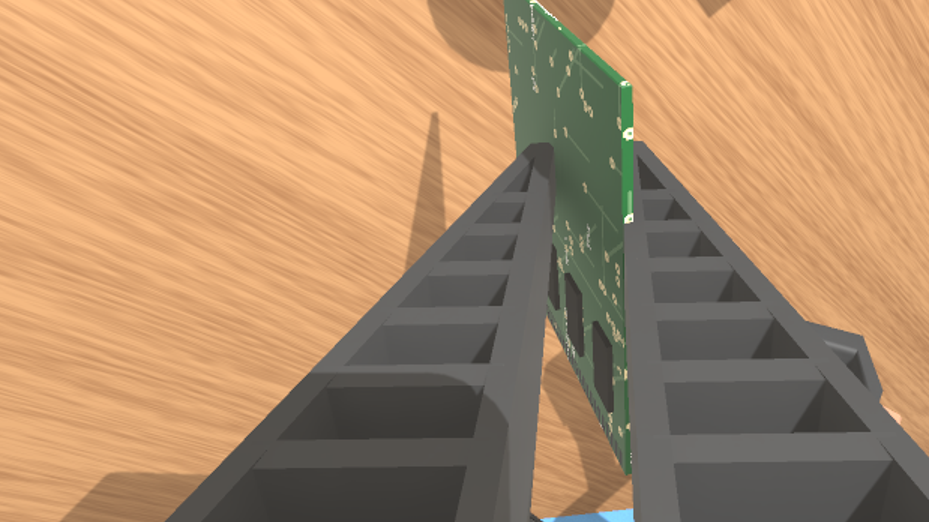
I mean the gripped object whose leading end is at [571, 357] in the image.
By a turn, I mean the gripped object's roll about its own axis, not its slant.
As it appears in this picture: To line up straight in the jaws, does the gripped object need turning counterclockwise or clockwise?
clockwise
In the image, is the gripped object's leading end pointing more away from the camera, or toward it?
away
